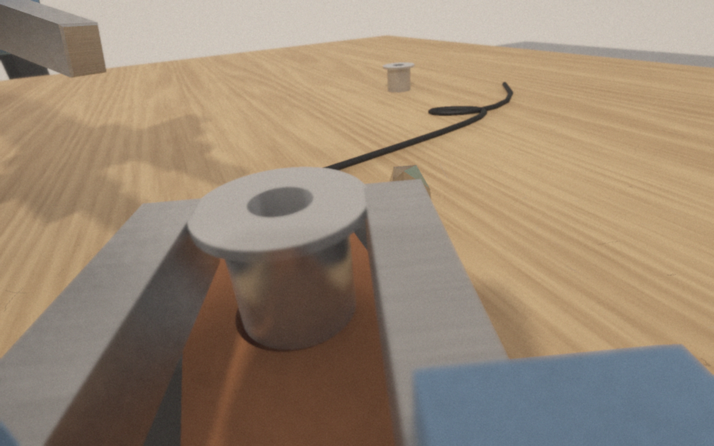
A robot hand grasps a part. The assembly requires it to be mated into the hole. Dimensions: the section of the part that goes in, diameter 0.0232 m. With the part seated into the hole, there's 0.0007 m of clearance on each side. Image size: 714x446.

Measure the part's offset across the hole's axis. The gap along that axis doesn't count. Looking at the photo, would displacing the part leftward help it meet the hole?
Yes
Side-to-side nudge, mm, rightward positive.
-0.8 mm
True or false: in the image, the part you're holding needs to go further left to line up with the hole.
True
